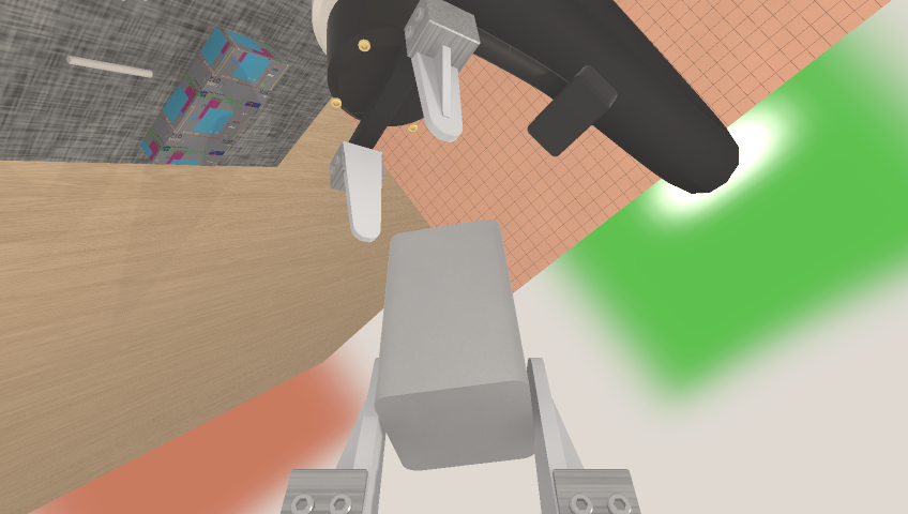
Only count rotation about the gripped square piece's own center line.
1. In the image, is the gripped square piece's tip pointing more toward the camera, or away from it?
Away
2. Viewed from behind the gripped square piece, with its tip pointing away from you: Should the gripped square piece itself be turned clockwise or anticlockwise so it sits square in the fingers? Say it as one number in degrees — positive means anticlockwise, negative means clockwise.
-9
